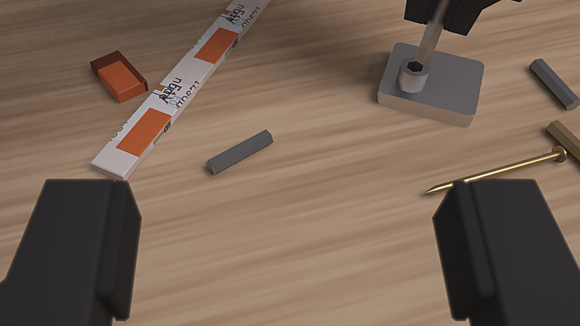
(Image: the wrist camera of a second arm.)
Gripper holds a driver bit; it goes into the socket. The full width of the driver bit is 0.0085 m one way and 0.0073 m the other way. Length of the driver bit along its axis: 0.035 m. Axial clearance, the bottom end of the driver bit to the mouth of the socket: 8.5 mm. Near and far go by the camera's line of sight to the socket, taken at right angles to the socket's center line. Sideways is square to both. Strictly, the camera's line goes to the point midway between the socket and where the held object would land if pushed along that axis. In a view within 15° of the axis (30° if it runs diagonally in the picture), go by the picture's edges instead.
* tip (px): (422,60)
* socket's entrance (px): (415,66)
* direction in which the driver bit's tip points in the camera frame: [-0.11, 0.73, 0.67]
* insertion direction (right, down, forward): [-0.01, 0.63, 0.78]
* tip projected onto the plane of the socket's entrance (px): (417,74)
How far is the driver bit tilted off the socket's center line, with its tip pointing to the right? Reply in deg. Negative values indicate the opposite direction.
-2
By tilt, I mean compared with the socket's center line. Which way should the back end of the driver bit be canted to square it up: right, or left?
It should be canted left.
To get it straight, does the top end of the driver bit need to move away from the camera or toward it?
Toward
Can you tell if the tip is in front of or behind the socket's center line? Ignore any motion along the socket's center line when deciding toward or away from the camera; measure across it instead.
in front
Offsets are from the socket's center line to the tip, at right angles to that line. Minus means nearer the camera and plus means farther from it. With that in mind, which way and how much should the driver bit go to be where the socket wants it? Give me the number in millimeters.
+5.1 mm
